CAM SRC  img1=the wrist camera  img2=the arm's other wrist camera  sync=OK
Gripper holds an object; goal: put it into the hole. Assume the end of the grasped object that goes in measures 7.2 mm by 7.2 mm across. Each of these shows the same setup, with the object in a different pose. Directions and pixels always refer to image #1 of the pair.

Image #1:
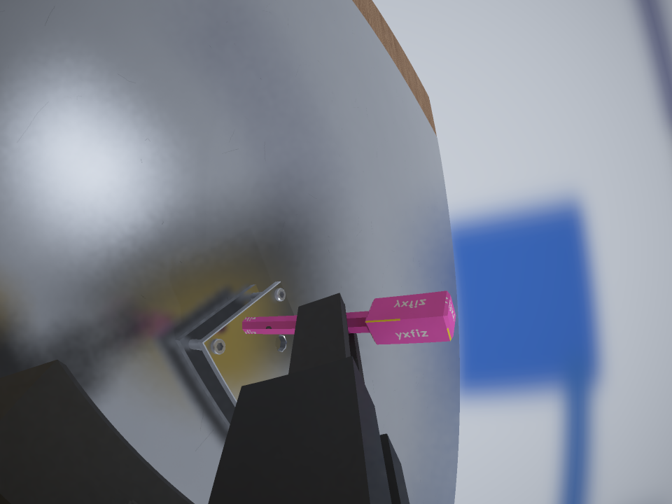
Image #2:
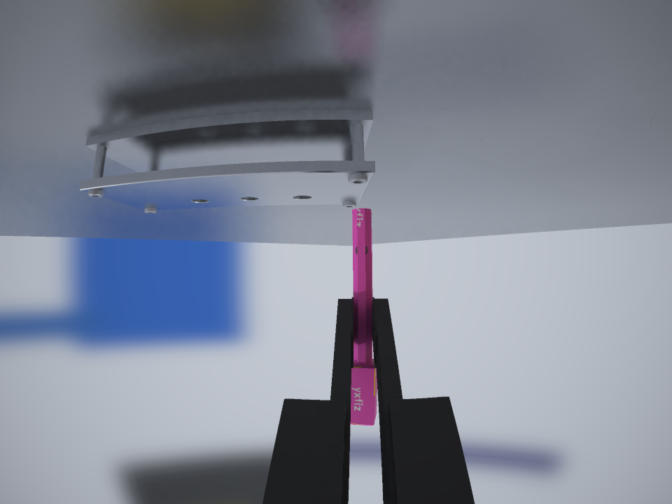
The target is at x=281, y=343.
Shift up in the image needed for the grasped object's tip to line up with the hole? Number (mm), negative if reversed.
-8.2

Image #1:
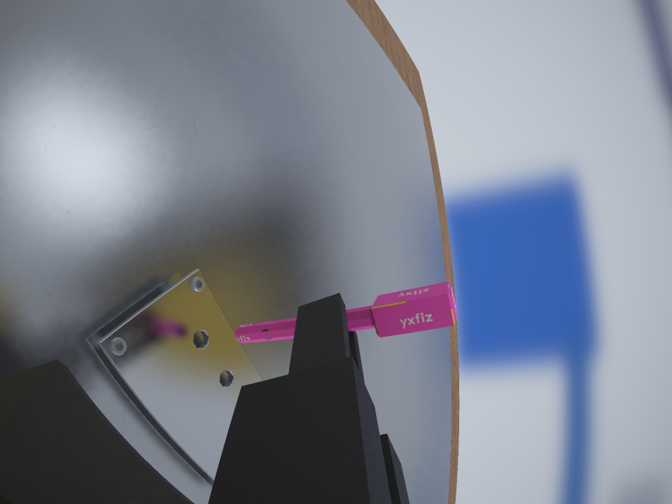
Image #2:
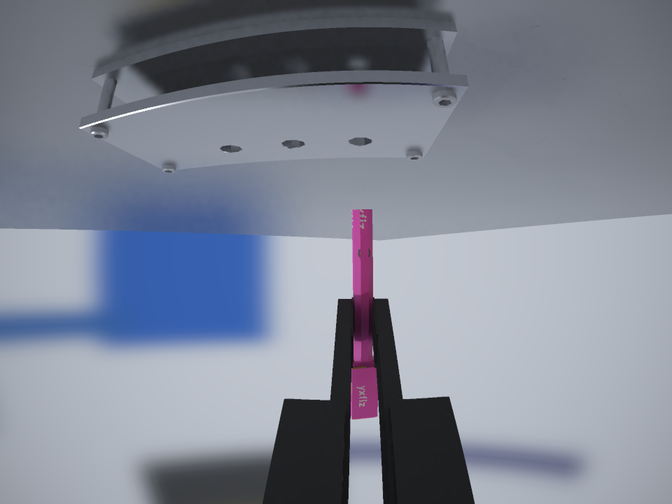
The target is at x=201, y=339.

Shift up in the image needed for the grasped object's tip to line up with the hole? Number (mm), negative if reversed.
-3.3

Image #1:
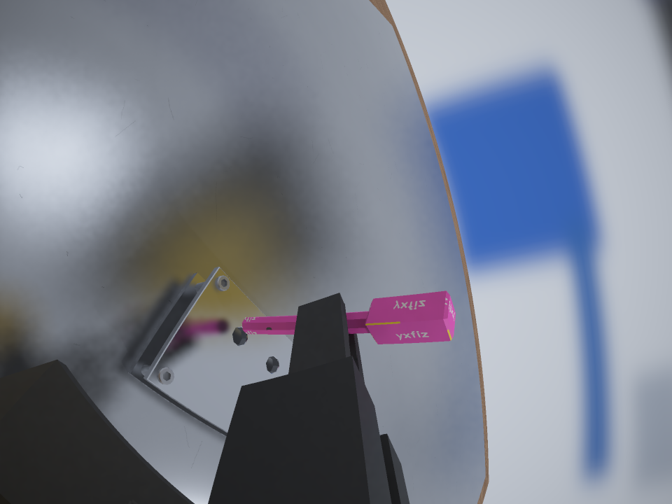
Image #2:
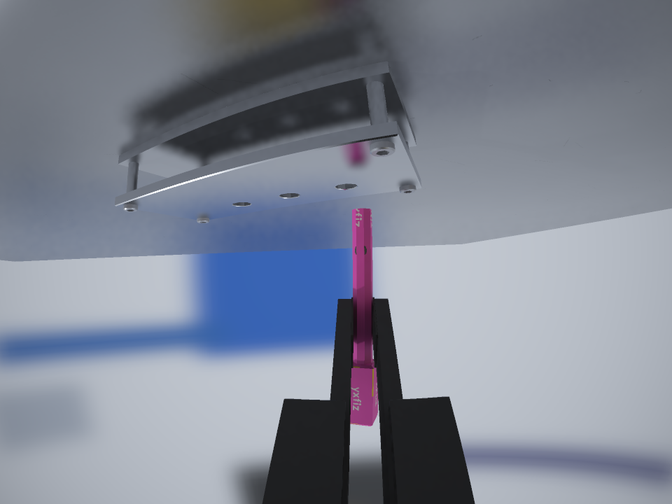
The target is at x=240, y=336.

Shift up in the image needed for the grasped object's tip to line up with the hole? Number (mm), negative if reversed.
-4.8

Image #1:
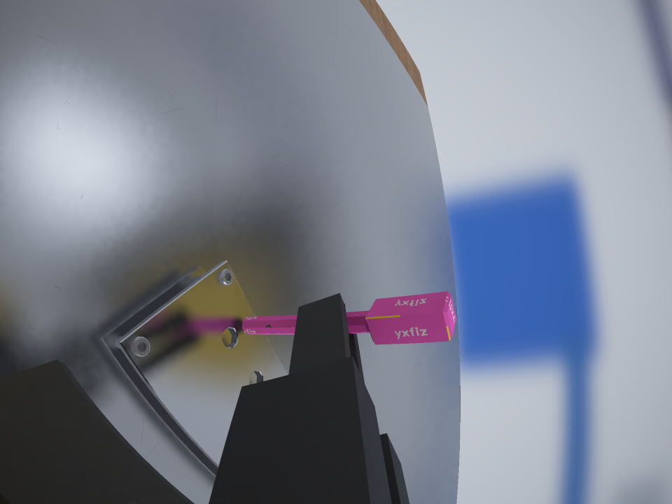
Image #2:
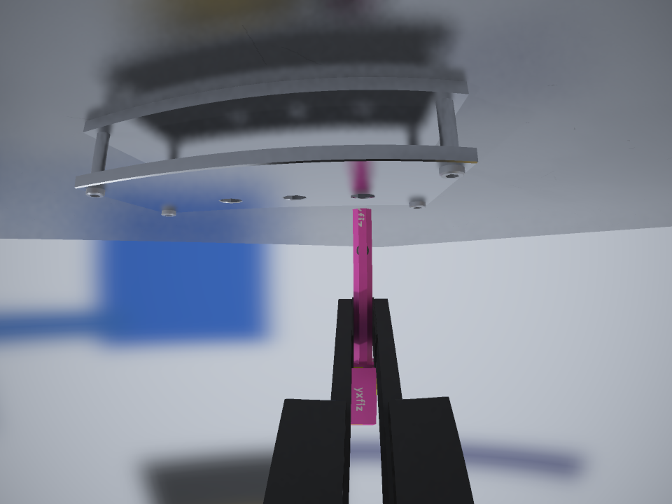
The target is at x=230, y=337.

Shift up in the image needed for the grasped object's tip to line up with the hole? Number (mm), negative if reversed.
-5.4
